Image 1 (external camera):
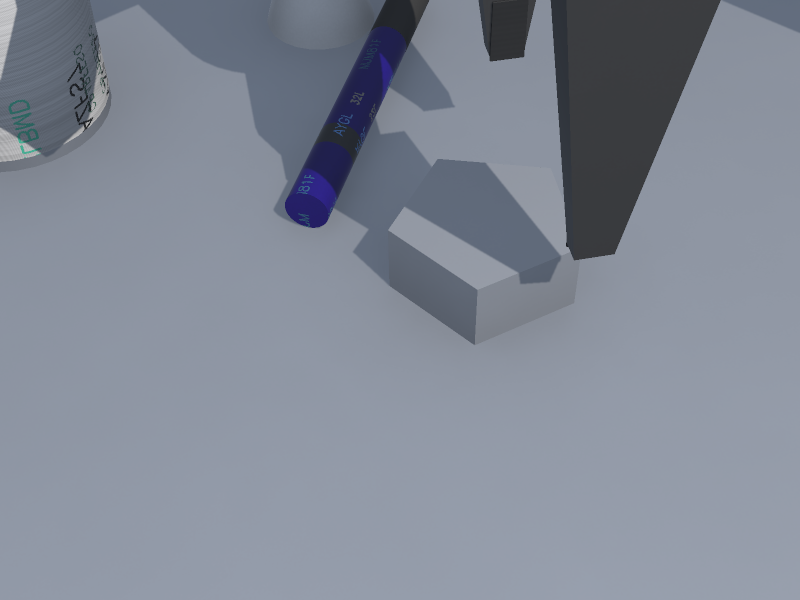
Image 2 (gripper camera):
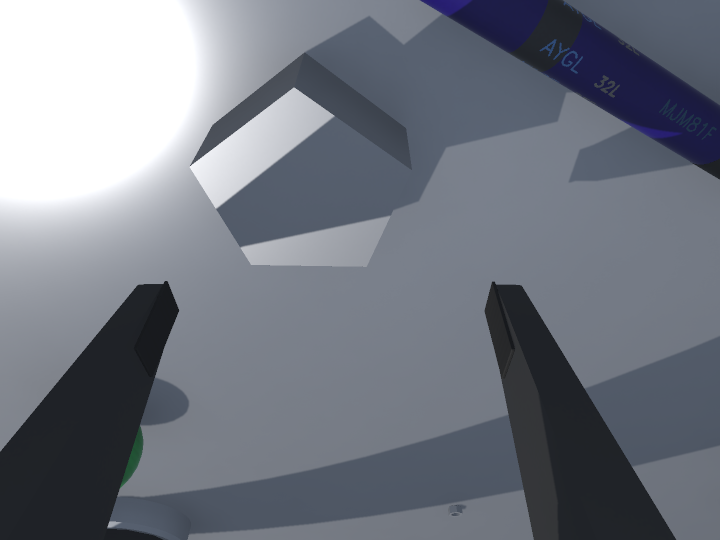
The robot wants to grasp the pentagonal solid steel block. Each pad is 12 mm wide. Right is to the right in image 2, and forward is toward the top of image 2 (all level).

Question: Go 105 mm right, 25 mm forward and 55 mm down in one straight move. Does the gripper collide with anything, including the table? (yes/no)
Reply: yes
